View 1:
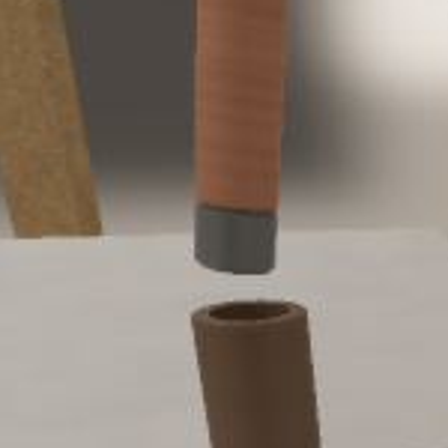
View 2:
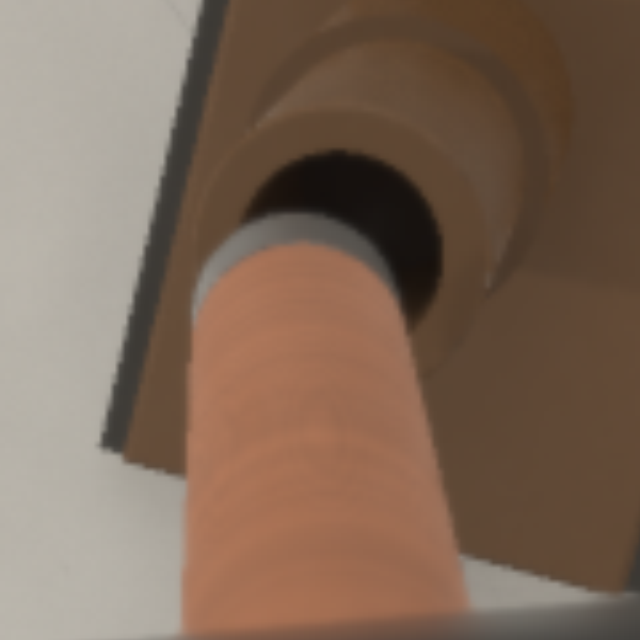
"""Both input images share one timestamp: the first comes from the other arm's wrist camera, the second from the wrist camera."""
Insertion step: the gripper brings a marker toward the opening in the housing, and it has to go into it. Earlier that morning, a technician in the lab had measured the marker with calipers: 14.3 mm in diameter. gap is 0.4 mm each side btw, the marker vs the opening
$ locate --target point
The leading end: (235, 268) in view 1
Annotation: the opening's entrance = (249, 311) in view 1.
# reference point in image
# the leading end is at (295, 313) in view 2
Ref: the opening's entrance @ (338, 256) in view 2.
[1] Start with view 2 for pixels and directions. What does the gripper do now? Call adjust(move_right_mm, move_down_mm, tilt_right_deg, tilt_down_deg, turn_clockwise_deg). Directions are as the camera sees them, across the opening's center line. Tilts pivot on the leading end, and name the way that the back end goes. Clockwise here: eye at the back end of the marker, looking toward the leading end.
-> adjust(2.0, -2.4, -9, -1, 0)
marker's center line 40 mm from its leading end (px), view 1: (241, 31)
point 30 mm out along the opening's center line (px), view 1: (228, 146)
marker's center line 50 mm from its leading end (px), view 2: (314, 508)
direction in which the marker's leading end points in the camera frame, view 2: [0.00, -0.39, 0.92]
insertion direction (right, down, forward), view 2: [0.15, -0.36, 0.92]
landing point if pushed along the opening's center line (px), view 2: (311, 289)
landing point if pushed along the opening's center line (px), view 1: (241, 315)
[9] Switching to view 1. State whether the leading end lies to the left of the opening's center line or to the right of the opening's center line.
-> left
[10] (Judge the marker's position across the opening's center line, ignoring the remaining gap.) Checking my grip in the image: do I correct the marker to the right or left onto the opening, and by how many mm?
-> Right, 1.6 mm
